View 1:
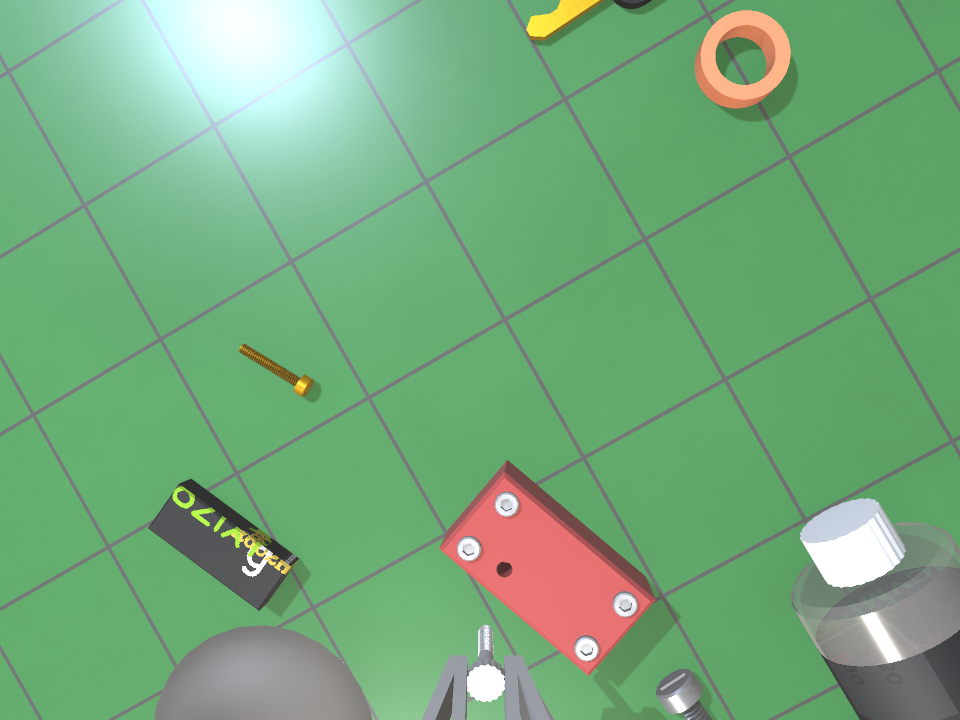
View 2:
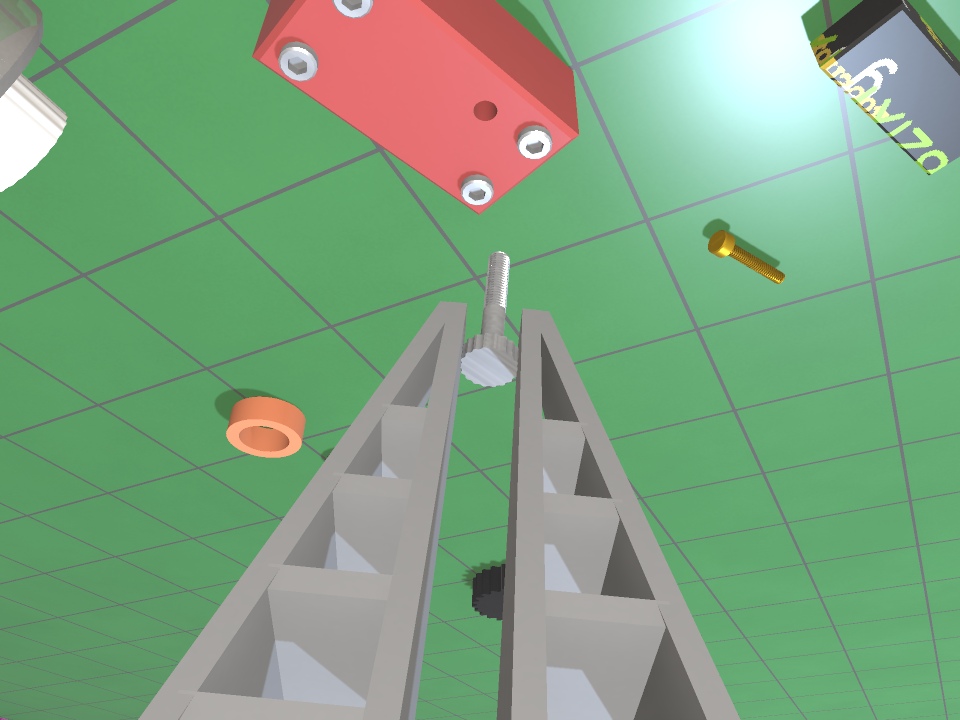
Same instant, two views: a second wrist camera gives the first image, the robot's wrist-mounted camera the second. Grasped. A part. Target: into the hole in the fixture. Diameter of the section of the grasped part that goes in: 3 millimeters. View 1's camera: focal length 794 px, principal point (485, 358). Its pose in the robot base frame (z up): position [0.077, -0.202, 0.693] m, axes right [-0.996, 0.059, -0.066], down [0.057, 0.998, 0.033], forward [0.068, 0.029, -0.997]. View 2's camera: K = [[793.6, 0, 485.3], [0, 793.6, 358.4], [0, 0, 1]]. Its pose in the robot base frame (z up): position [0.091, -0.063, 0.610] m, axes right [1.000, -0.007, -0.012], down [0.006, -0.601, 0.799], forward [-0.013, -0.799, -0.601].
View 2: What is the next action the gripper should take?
Swing the part's rear end 3.5 degrees right and 5.4 degrees away from the camera, pivoting on its leading end. Shift the part 2.4 mm left and 1.9 mm away from the camera. Then guide it straight in.
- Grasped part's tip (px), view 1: (485, 631)
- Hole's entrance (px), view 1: (504, 569)
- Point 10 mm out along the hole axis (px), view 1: (502, 581)
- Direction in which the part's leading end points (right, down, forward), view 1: [0.00, -0.12, 0.99]
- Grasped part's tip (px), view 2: (499, 258)
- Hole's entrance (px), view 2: (485, 110)
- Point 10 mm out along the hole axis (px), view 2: (484, 149)
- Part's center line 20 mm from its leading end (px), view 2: (489, 366)
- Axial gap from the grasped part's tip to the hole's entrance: 36.0 mm
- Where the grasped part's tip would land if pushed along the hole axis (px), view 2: (499, 101)
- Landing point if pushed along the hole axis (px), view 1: (495, 577)

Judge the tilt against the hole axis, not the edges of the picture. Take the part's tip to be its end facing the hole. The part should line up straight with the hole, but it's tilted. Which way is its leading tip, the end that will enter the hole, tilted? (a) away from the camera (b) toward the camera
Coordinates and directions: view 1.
b

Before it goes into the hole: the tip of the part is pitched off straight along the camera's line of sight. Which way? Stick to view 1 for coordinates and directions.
Toward the lens

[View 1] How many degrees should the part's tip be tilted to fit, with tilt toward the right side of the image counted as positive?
4.5°

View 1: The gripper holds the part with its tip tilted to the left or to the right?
The tip is tilted to the left.
